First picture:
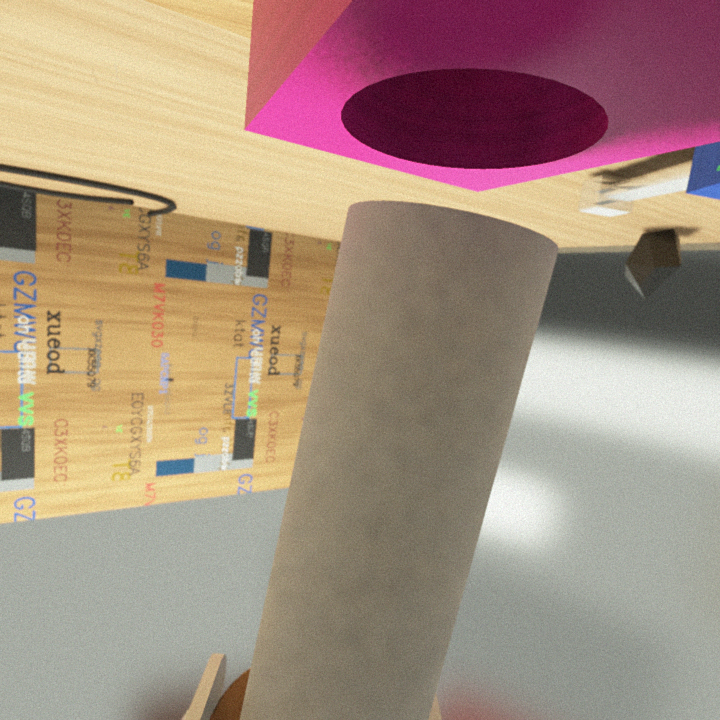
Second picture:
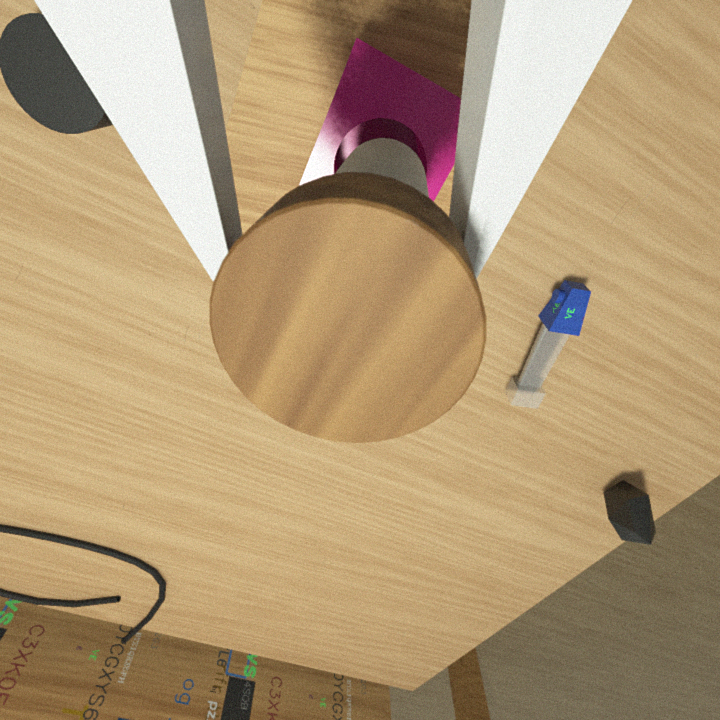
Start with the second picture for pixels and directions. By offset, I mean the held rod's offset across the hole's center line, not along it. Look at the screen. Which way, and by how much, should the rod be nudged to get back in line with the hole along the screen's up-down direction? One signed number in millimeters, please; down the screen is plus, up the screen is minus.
-2 mm
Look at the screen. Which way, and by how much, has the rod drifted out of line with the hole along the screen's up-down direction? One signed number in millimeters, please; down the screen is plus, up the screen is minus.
+2 mm
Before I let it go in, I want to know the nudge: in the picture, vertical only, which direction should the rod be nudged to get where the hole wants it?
Up
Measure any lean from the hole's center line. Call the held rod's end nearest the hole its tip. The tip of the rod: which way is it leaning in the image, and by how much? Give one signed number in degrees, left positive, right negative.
-6°
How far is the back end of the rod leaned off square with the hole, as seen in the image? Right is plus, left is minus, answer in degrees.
-6°
